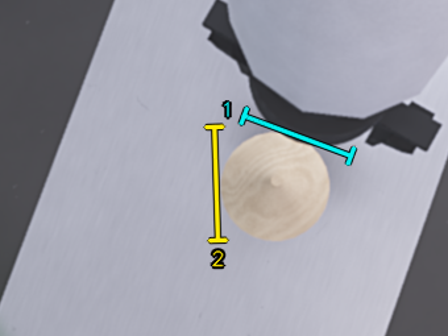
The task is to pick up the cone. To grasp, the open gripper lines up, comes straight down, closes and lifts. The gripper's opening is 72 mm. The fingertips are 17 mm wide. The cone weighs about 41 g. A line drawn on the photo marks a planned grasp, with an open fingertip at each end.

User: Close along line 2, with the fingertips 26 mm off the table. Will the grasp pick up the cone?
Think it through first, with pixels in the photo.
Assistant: Open fingertips: (214, 126) and (217, 240)
Way in: clear.
Between the pads: nothing. They close 12 mm to the side of it.
Answer: No
